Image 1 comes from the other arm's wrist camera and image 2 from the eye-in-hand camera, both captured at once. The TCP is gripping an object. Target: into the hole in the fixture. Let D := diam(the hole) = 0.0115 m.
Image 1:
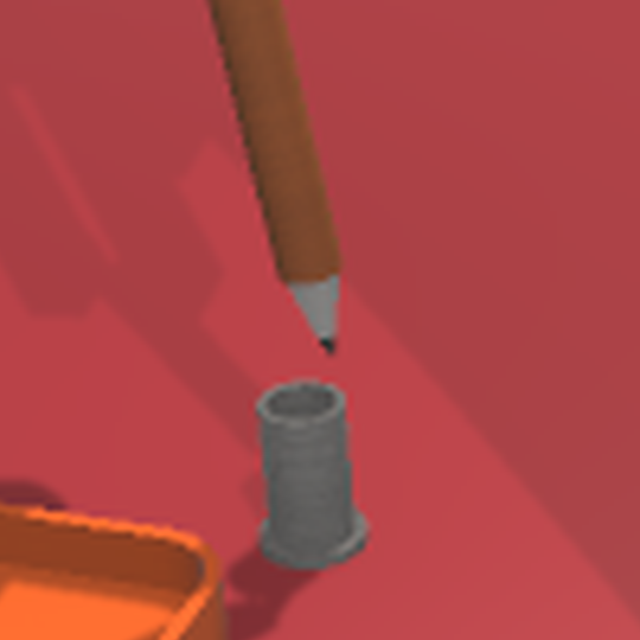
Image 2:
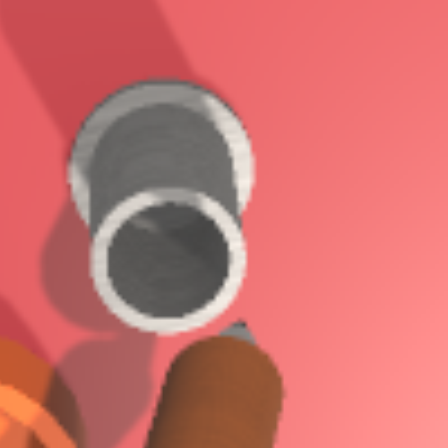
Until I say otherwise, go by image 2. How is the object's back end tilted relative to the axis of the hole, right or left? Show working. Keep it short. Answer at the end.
Leading end at (240, 325)
20 mm back along its center line: (217, 416)
If it were straight, that would be at (252, 415)
The difference has a component of 34.8 px left
At about 11.93 px/mm, that's 34.8 / 11.93 = 2.9 mm
Its back end leans asin(2.9 / 20) = 8° that way, so its leading end points right
Answer: Left

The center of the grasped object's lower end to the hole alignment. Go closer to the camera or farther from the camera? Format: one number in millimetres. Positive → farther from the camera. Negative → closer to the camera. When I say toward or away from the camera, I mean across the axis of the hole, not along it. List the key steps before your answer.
Image 2: leading end at (240, 325), hole at (168, 261)
Image 1: leading end at (331, 355), hole at (301, 402)
Let g be the gap along the axis, d the offset away from image 2's camera, and s the offset to the right in image 2
s ≈ 6.0 mm
In image 2 it looks 6.2 mm out along the axis: 0.36 g + 0.93 d - 0.03 s = 6.2
In image 1 it looks 7.0 mm out along the axis: 0.87 g - 0.48 d - 0.07 s = 7.0
Solving: g = 10.1 mm, d = 2.9 mm
Answer: -2.9

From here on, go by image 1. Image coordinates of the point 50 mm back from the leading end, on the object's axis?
(257, 53)

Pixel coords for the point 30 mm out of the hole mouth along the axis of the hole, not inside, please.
(285, 232)

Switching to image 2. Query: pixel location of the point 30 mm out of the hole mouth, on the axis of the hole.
(177, 390)

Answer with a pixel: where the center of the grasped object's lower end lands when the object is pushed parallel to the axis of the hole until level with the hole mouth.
(235, 283)

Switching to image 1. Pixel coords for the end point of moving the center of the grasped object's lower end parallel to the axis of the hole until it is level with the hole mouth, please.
(336, 411)

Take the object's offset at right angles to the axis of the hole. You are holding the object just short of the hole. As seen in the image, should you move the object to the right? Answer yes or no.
No
